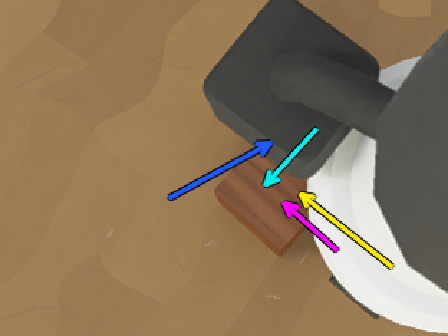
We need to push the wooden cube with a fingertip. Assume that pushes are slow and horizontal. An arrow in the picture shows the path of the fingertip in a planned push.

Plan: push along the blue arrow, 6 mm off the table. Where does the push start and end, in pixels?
From (170, 197) to (269, 143)

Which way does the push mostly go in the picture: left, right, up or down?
right

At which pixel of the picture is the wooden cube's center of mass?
(277, 193)

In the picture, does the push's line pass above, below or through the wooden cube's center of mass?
Above it

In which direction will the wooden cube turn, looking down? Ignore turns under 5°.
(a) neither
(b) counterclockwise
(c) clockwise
c
